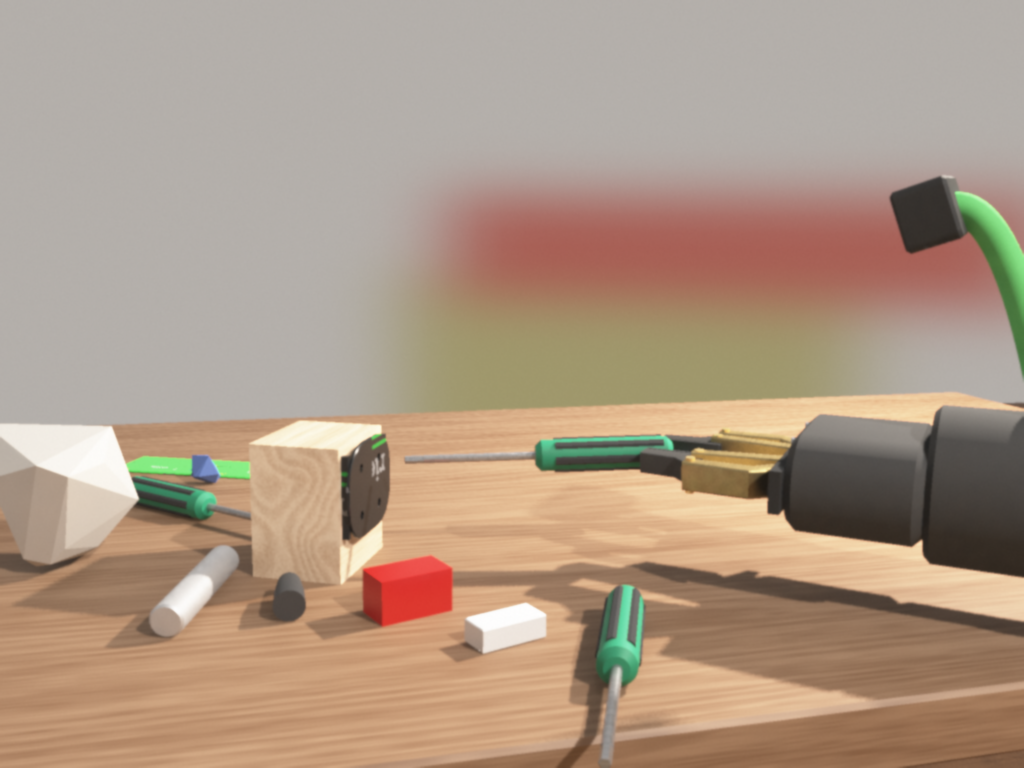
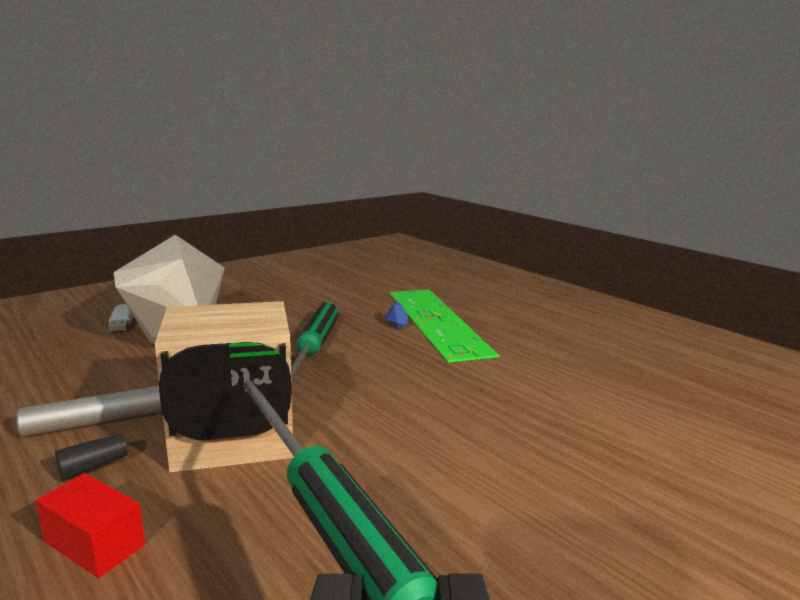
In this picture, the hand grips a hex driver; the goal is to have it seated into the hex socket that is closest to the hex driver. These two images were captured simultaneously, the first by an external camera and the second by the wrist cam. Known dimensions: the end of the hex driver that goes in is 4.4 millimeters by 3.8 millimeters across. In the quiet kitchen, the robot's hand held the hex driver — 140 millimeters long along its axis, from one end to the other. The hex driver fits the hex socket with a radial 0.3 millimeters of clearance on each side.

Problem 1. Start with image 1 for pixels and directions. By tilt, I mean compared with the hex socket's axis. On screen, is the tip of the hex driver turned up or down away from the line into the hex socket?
down
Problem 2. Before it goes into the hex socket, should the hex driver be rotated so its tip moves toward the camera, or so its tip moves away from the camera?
It should be rotated so its tip moves away from the camera.
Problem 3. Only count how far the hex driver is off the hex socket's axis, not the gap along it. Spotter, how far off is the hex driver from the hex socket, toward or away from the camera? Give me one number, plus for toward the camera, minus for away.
+1.8 mm
